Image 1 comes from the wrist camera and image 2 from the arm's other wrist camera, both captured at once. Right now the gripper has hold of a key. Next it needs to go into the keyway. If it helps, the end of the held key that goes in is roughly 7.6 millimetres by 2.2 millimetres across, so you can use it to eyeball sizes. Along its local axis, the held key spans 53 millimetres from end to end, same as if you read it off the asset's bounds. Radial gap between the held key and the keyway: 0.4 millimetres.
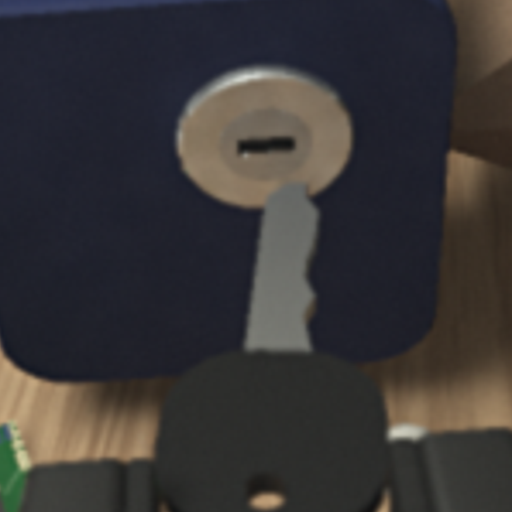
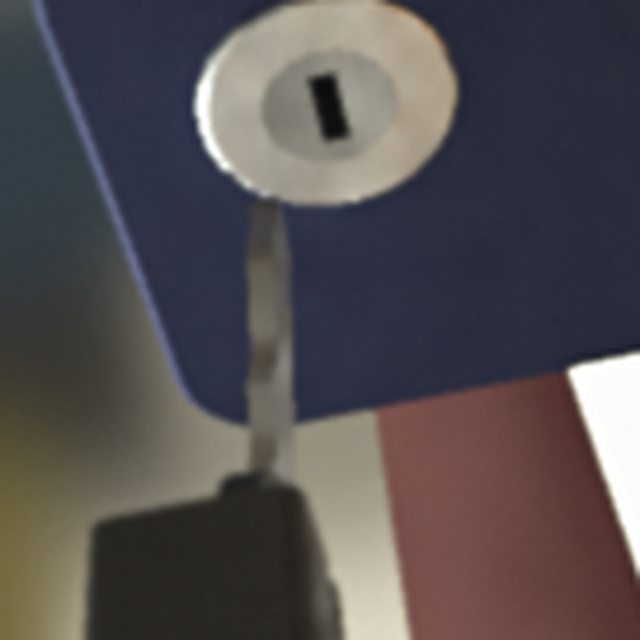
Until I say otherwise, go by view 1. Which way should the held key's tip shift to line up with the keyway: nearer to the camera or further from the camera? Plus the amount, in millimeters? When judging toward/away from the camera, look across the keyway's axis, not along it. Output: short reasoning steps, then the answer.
View 1: tip at (298, 189), keyway at (265, 145)
View 2: tip at (267, 207), keyway at (329, 107)
Let g be the gap along the axis, d the offset away from view 1's camera, and s the offset to the right in view 1
s ≈ 3.6 mm
In view 1 it looks 6.1 mm out along the axis: 0.65 g + 0.76 d - 0.01 s = 6.1
In view 2 it looks -7.0 mm across the axis (right is positive): 0.99 d - 0.12 s = -7.0
Solving: g = 17.2 mm, d = -6.6 mm
Answer: Further, 6.6 mm

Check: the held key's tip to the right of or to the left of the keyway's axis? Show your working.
Tip at (298, 189), keyway at (265, 145)
Gap along the axis ≈ 17.2 mm
Pushed straight in, it lands at (286, 106)
Its miss has a component of 25.6 px to the right
Scale that way ≈ 7.06 px/mm
Offset = 25.6 / 7.06 = 3.6 mm
Answer: Right

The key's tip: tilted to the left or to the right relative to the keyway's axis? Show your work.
Tip at (298, 189)
30 mm back along its center line: (281, 357)
If it were straight, that would be at (323, 375)
The difference has a component of 40.0 px to the left
At about 9.34 px/mm, that's 40.0 / 9.34 = 4.3 mm
Its rear end leans asin(4.3 / 30) = 8° that way, so its tip points to the right
Answer: Right

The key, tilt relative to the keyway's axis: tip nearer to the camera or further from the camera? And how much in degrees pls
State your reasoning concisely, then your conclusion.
If it were straight, the key would be seen about 43° from end-on
It's seen about 37° from end-on
Its rear end leans 43 - 37 = 6° nearer to the camera, so its tip points further from the camera
Answer: Further, 6°

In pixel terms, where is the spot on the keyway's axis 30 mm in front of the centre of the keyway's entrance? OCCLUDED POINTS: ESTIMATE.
(282, 300)

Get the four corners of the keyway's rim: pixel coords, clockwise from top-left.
(236, 139), (294, 135), (294, 150), (237, 154)

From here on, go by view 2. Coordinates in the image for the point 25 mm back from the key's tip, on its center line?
(270, 444)

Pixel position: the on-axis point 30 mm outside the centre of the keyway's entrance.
(365, 313)

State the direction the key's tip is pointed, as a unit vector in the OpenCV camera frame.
[0.02, -0.74, 0.67]

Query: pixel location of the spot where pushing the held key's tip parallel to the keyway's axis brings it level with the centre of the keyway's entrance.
(254, 97)
